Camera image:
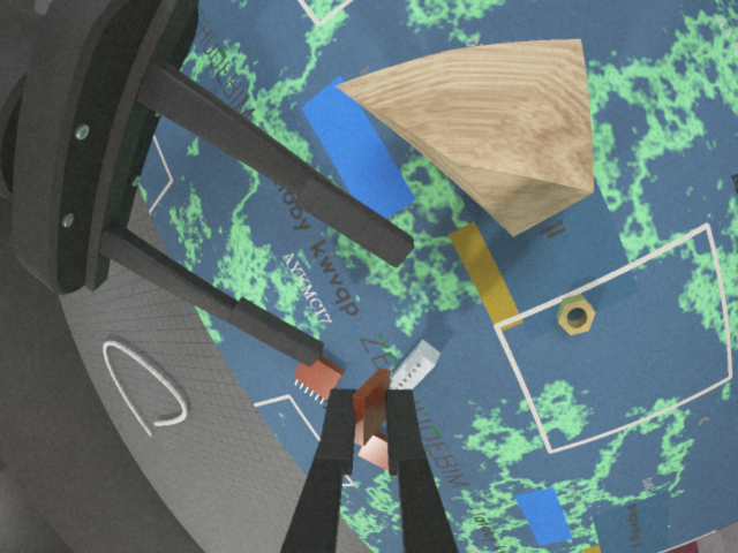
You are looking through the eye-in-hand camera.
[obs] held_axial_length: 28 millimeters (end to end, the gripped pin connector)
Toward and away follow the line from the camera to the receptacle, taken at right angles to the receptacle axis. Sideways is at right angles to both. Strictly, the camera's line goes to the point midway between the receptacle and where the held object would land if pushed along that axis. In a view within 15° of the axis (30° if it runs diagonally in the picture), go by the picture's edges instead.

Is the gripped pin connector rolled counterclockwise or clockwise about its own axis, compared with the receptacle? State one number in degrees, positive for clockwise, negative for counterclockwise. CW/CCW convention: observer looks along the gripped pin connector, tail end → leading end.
-32.1
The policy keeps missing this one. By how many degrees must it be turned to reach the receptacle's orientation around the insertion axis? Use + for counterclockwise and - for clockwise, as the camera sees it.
-32.1°
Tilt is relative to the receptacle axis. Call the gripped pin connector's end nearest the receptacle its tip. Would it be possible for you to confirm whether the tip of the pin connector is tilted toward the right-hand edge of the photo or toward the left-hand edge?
It is tilted toward the right-hand edge.
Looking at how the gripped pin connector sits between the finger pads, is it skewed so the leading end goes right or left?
Right
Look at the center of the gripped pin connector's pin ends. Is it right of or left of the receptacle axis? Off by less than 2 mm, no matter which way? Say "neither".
Left
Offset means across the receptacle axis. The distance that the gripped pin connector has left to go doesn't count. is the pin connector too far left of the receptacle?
yes
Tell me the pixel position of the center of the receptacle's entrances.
(407, 378)
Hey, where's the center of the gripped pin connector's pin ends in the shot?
(391, 384)
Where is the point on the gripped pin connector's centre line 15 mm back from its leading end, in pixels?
(375, 403)
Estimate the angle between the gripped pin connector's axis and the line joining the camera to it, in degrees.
39.4
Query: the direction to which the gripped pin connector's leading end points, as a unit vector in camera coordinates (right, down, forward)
[0.46, -0.23, 0.86]
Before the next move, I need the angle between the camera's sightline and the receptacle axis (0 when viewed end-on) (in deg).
37.8
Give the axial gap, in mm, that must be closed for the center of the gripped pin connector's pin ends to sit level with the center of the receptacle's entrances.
7.8 mm
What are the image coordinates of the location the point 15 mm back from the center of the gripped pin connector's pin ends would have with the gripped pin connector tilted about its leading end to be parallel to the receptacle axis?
(378, 405)
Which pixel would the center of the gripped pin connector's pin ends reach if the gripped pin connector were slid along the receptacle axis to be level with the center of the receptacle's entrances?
(397, 374)
